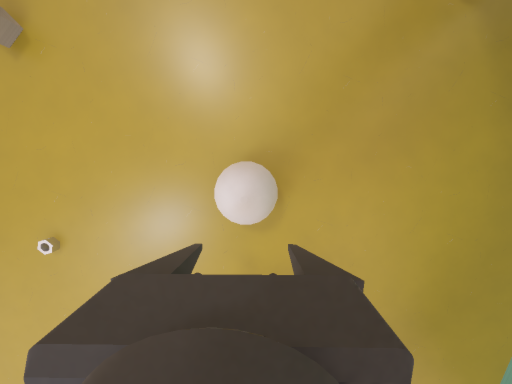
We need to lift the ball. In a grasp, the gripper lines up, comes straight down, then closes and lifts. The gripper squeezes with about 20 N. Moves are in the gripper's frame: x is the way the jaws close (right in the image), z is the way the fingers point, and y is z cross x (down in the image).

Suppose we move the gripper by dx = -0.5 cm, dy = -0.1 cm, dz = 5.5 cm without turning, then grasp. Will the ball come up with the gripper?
No

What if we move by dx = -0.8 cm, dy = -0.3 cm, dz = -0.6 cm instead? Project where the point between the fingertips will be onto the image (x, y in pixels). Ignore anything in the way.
(234, 245)

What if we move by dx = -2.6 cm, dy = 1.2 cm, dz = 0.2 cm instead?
(214, 258)

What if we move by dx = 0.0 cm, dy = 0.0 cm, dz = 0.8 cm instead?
(245, 241)
